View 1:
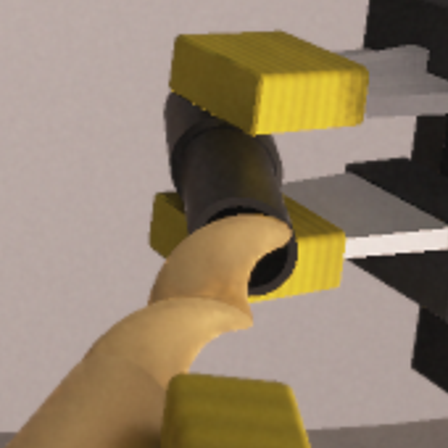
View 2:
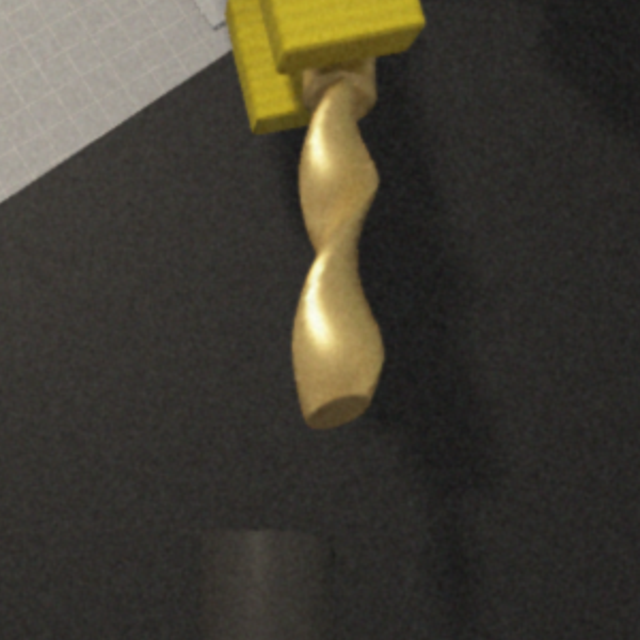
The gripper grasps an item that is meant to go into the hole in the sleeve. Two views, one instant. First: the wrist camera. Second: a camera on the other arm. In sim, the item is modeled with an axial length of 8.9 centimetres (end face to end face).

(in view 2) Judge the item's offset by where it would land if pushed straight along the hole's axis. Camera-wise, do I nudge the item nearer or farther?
nearer
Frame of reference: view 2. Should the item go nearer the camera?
Yes
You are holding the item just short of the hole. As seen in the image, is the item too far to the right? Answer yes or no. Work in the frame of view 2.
Yes
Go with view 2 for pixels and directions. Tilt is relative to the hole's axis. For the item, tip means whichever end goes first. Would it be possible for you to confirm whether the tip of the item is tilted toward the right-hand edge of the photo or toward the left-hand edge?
It is tilted toward the left-hand edge.
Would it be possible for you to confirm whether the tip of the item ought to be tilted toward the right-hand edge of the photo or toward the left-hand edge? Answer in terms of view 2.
It ought to be tilted toward the right-hand edge.
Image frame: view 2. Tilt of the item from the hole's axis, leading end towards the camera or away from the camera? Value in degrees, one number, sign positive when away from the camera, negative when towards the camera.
-20
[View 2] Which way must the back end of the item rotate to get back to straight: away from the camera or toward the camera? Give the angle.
Toward the camera, 20°
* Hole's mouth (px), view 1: (243, 247)
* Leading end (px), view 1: (248, 234)
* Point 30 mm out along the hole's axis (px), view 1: (274, 383)
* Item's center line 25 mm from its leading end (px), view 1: (195, 309)
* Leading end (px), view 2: (337, 412)
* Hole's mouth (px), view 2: (266, 530)
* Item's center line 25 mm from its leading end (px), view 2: (338, 235)
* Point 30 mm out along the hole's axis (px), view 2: (265, 260)
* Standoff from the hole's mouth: 13 mm
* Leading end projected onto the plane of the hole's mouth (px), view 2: (340, 533)
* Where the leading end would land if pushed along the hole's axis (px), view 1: (237, 188)
